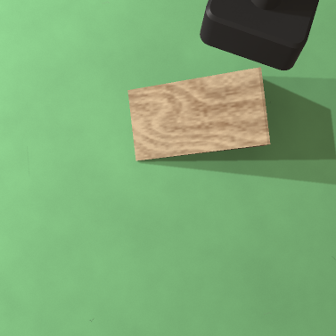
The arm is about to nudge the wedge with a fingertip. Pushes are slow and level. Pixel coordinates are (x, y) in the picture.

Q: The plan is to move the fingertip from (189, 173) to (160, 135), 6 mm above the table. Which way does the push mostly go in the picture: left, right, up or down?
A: up

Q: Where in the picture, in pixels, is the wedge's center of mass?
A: (215, 114)

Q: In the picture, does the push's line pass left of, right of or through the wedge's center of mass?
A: Left of it

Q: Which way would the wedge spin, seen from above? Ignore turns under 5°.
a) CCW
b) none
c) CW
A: c
